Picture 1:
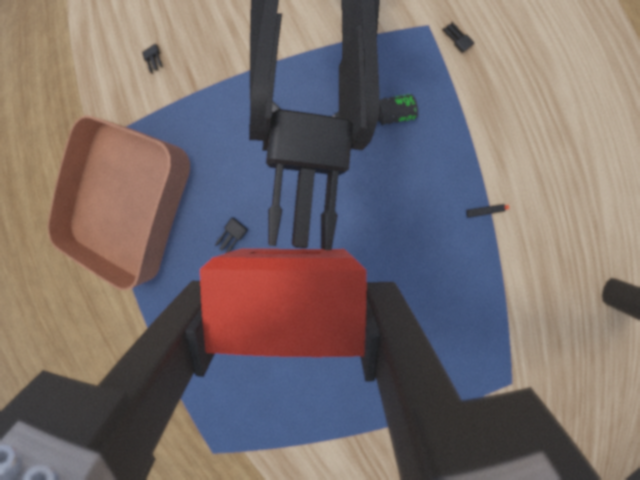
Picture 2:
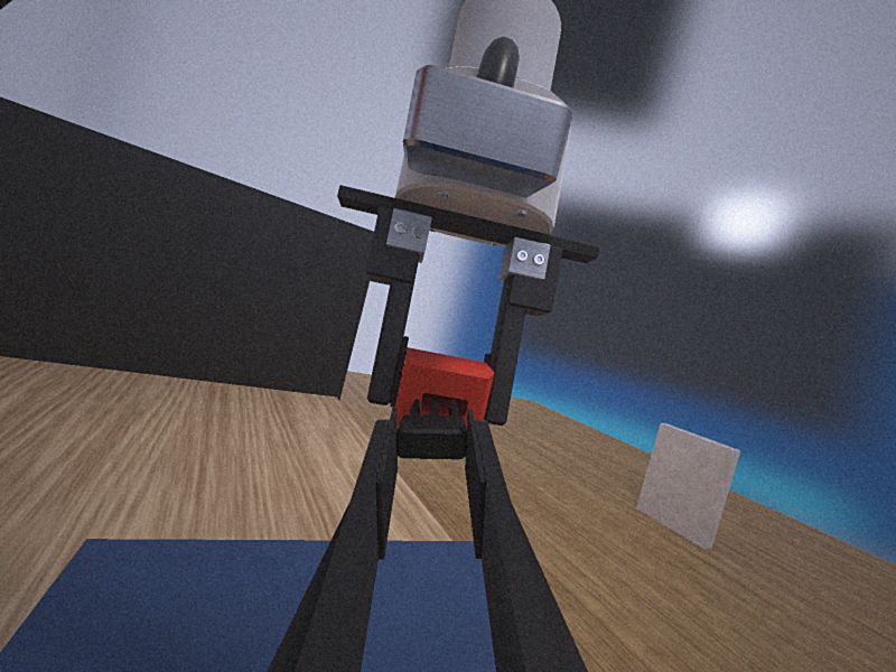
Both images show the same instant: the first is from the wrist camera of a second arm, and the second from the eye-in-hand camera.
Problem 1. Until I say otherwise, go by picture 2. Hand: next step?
Swing the held piece's rear end 5° right, pivoting on its tip. Twist it 11° clockwise, as seen from its rear end. Shift the held piece 4 mm right. Then guide it straight in.
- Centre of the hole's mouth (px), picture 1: x=285, y=252
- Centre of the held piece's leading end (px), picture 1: x=299, y=247
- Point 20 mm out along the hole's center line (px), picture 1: x=285, y=178
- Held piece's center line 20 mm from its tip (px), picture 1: x=306, y=174
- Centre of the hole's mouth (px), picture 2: x=444, y=405
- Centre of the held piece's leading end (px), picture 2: x=435, y=408
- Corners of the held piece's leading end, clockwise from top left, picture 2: x=414, y=399, x=455, y=400, x=455, y=416, x=414, y=415
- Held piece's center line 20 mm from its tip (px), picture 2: x=433, y=426
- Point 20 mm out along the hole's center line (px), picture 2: x=448, y=423
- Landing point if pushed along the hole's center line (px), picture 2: x=435, y=407
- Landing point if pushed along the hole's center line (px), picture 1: x=299, y=252
